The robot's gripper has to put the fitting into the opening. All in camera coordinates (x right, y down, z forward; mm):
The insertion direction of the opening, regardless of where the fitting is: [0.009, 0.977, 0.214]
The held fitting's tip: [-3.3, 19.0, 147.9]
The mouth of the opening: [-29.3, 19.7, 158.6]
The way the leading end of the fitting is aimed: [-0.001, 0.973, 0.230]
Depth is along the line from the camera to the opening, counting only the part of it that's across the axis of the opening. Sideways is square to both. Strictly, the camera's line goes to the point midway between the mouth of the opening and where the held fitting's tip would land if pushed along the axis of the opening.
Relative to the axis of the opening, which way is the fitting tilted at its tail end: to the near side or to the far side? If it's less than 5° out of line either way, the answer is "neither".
neither
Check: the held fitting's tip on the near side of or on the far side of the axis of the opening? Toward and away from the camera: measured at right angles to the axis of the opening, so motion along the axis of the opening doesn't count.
Near side
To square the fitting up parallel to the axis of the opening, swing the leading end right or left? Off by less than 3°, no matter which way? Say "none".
none
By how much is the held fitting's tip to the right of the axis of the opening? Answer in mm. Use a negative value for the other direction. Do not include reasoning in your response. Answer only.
24.7
